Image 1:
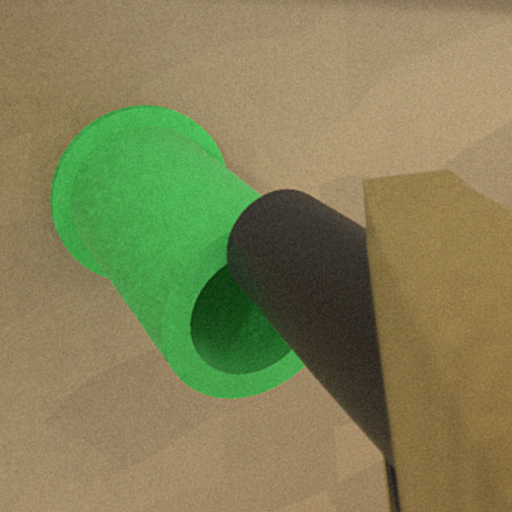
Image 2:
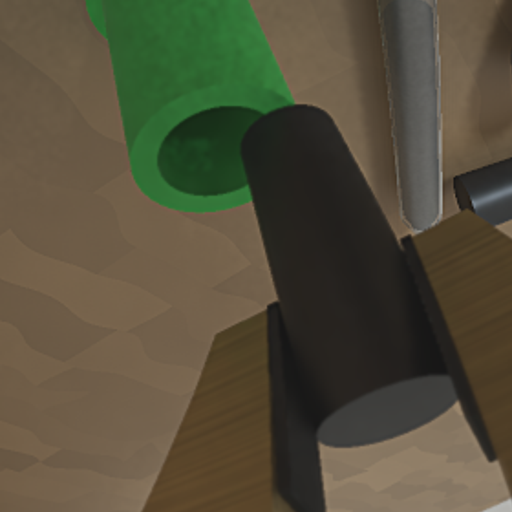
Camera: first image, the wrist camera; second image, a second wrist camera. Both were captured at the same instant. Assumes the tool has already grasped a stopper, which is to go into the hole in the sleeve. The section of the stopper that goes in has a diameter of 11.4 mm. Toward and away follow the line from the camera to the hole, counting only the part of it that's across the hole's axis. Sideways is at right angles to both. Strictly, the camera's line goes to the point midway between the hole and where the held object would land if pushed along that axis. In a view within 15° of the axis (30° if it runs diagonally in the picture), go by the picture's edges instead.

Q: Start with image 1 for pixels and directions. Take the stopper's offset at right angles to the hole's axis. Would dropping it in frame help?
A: Yes
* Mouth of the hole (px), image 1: (254, 314)
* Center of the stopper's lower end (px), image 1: (278, 243)
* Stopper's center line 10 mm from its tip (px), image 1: (335, 292)
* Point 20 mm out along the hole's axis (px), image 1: (372, 438)
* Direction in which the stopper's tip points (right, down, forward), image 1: [-0.44, -0.44, 0.78]
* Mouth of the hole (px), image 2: (219, 153)
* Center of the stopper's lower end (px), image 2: (288, 142)
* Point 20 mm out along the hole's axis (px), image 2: (271, 324)
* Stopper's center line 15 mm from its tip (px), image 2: (334, 260)
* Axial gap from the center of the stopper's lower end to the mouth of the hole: 0.2 mm
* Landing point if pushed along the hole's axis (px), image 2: (288, 140)
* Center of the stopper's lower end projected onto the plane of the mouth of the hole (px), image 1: (277, 242)
